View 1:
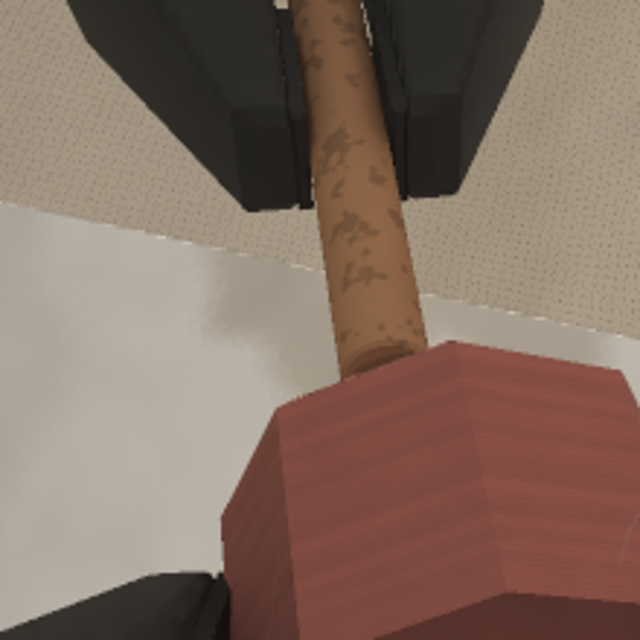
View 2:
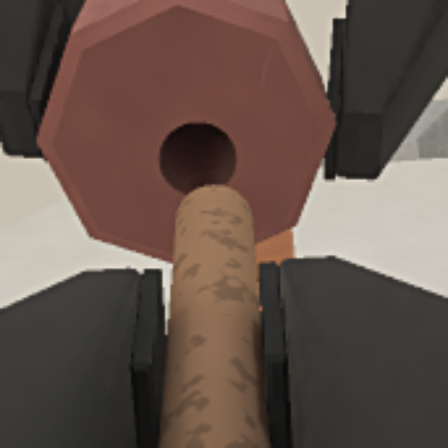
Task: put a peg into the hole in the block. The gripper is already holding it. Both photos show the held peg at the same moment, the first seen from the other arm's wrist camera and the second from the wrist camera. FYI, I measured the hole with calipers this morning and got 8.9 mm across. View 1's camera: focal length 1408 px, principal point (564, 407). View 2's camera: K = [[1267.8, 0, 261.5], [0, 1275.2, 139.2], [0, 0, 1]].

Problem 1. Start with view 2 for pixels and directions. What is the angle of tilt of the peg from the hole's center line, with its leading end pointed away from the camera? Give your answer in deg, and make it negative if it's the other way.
0
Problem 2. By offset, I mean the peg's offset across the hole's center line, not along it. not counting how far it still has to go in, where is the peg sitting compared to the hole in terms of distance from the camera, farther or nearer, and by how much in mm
farther, 1.7 mm
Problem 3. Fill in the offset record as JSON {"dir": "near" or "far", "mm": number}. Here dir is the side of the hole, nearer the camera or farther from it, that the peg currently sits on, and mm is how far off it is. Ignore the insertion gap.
{"dir": "far", "mm": 1.7}
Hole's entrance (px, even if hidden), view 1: (431, 492)
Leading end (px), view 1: (386, 373)
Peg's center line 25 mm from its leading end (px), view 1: (353, 177)
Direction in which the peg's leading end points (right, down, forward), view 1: [0.20, 0.77, -0.60]
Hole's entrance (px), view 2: (197, 159)
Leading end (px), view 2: (214, 220)
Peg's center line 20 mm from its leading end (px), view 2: (214, 302)
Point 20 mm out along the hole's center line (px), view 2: (195, 224)
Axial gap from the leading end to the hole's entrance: 14.3 mm
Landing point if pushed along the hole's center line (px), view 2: (214, 174)
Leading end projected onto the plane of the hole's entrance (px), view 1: (409, 509)
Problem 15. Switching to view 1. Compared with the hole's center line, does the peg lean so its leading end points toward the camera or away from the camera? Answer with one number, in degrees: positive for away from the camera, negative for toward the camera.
0
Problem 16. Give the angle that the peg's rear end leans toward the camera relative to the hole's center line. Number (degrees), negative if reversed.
0
